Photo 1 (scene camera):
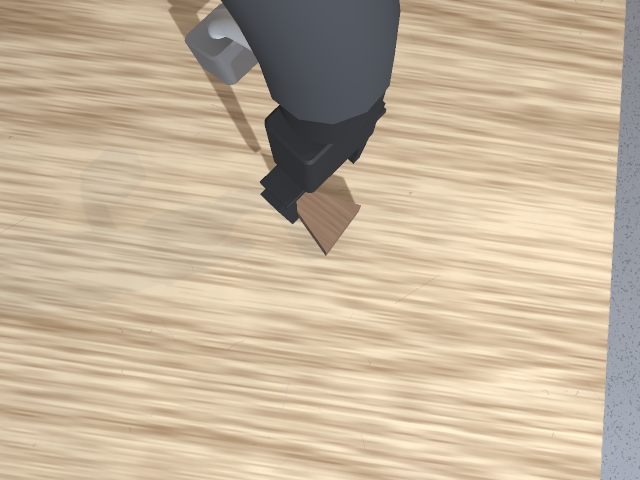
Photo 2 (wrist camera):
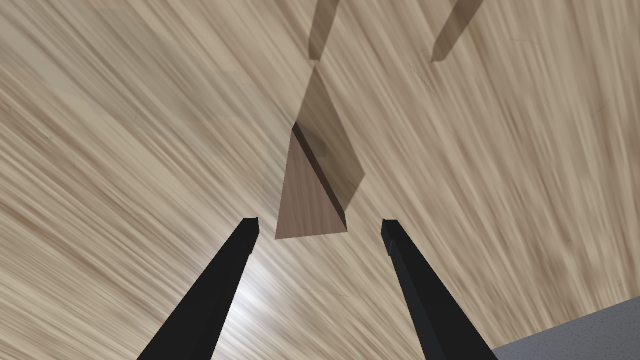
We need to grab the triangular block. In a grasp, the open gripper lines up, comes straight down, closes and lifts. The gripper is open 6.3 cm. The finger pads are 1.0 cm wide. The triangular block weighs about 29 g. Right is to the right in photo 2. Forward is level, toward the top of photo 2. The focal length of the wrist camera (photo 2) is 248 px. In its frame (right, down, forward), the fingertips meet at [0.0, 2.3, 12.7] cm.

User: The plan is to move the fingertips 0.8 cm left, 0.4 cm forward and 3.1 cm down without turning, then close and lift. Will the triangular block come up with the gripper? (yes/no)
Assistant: no

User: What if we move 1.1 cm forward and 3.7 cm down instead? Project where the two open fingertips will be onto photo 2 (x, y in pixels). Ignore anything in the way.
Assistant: [270, 176] and [370, 177]

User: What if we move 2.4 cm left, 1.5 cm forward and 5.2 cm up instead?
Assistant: [134, 284] and [345, 287]

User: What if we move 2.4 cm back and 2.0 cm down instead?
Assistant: [270, 238] and [371, 239]

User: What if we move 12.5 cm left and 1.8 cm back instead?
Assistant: [35, 251] and [150, 253]
